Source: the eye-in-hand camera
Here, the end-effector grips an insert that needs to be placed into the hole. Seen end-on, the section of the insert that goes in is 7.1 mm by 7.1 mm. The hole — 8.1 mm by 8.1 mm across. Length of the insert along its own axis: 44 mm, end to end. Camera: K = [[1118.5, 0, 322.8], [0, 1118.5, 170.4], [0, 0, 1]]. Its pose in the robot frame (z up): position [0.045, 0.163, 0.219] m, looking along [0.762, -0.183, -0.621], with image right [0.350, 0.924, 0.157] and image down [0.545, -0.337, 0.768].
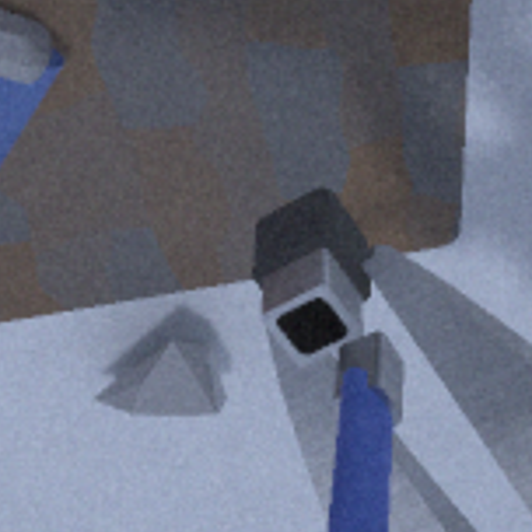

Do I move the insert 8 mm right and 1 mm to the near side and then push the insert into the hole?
No. That move goes the wrong way. Swing the insert's tail end 6° right, pivoting on its tip. Turn it 2° counterclockwise, as seen from its tail end. Move the insert 8 mm left and 1 mm to the near side. Then slide it straight in.

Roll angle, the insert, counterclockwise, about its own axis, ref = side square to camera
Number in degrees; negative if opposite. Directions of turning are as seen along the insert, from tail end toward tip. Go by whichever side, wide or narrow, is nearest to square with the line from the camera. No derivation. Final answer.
31

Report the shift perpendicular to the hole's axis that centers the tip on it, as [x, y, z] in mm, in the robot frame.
[-2.9, -7.1, -1.2]

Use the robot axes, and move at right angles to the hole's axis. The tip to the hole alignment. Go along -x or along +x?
-x

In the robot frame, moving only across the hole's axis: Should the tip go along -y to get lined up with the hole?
yes

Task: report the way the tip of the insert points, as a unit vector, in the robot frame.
[0.40, 0.09, -0.91]

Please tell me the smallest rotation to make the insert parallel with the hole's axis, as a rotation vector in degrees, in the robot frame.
[-5, 1, -2]
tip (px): (371, 355)
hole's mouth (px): (312, 326)
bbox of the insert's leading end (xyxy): [335, 327, 407, 382]
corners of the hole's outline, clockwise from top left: (271, 319), (322, 294), (352, 334), (303, 358)
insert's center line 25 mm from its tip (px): (360, 499)
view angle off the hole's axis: 38°
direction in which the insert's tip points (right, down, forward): [0.08, -0.51, 0.85]
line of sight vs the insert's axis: 40°
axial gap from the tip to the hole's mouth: 6 mm
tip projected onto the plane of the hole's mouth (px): (369, 327)
